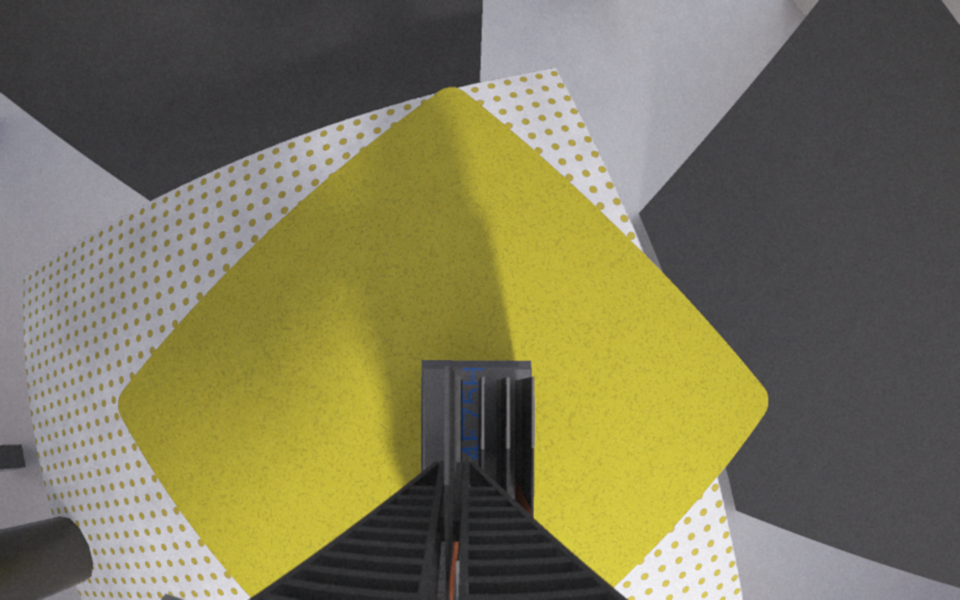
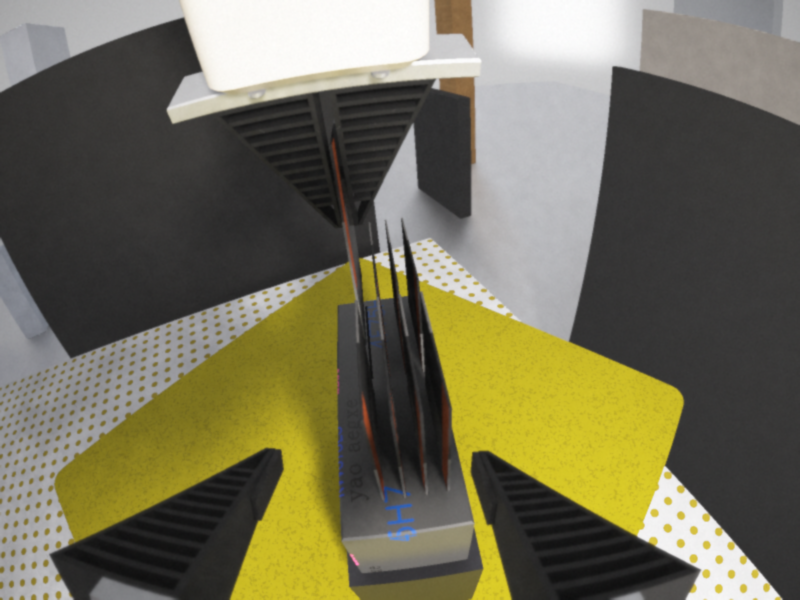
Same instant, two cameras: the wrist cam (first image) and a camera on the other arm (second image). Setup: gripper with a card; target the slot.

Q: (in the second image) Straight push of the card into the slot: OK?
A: Yes. It's lined up and straight, so push it straight in.

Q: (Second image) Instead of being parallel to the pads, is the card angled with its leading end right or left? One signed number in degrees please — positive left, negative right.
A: 0
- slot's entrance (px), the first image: (460, 442)
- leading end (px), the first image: (459, 448)
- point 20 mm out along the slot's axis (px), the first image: (459, 448)
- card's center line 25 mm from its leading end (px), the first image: (457, 458)
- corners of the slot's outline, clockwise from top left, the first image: (459, 382), (462, 382), (462, 500), (459, 500)
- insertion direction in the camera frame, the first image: [-0.02, 0.20, 0.98]
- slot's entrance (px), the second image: (368, 339)
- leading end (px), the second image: (363, 306)
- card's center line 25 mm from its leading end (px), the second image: (355, 262)
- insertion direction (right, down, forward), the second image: [0.08, 0.79, 0.61]
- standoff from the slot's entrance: 21.3 mm
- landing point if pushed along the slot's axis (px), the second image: (368, 339)
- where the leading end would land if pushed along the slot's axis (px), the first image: (460, 442)
